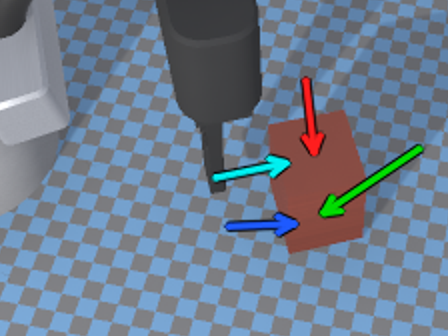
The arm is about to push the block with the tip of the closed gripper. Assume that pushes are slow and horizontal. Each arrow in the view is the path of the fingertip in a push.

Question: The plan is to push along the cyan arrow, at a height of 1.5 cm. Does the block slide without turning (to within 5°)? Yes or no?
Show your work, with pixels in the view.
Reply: The push goes from (215, 177) to (286, 163).
In the view, it goes mostly right.
The center of mass is at (316, 182). Projected to the push's height, it's at (316, 192).
The push's line passes above the center of mass.
Pushing right, above the center of mass, turns it clockwise.
Answer: No
